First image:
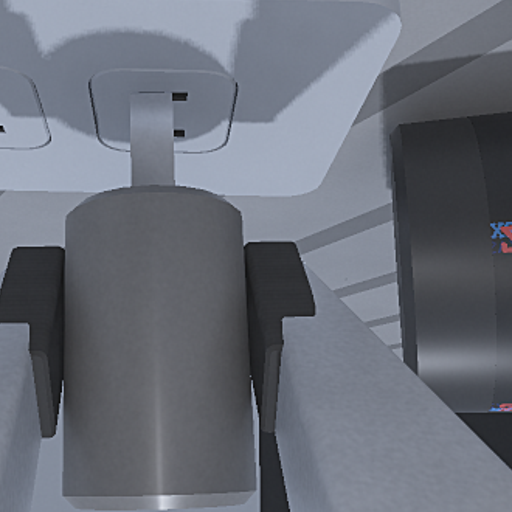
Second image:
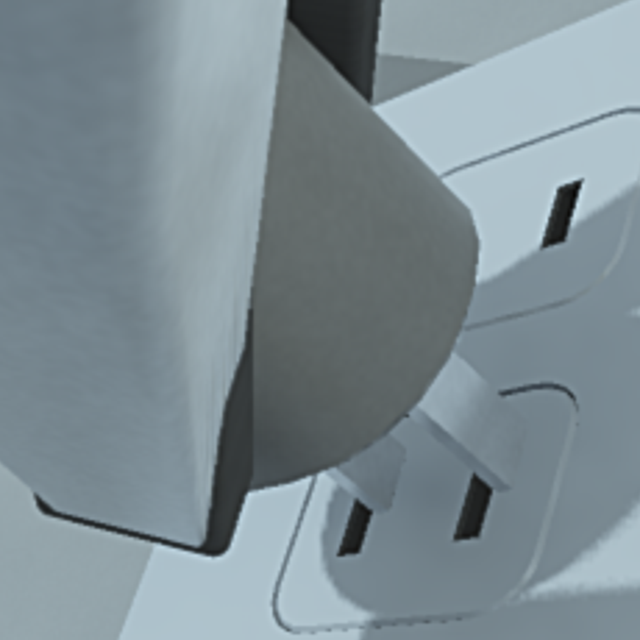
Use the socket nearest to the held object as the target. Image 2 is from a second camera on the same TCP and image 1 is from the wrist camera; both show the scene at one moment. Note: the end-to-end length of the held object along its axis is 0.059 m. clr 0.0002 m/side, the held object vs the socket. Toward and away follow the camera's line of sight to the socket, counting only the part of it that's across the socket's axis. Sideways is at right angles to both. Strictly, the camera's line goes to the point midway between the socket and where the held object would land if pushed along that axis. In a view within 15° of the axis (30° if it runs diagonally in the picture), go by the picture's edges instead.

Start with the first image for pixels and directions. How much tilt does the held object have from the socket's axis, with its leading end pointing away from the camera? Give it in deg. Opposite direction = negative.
-1

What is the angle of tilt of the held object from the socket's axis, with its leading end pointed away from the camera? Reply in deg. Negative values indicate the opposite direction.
-1

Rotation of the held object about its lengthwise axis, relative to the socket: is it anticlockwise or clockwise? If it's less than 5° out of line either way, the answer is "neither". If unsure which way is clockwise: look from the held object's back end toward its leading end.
neither

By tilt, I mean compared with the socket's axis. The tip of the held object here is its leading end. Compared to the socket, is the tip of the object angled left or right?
Left.

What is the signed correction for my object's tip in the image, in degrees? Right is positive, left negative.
3°

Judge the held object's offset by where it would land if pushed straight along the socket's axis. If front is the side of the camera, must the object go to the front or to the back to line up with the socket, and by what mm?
To the back, 5 mm.

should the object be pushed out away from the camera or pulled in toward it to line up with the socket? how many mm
pushed out away from the camera, 5 mm
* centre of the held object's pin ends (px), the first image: [151, 112]
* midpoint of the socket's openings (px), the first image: [163, 115]
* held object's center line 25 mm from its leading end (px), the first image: [154, 266]
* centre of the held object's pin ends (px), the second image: [452, 472]
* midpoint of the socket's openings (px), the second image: [416, 510]
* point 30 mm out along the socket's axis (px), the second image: [186, 296]
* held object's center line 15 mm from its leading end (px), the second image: [339, 374]
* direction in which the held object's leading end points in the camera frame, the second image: [0.70, 0.44, 0.56]
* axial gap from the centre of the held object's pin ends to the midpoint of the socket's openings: 2 mm
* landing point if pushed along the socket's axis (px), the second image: [466, 485]
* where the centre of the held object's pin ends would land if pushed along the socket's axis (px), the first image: [151, 100]
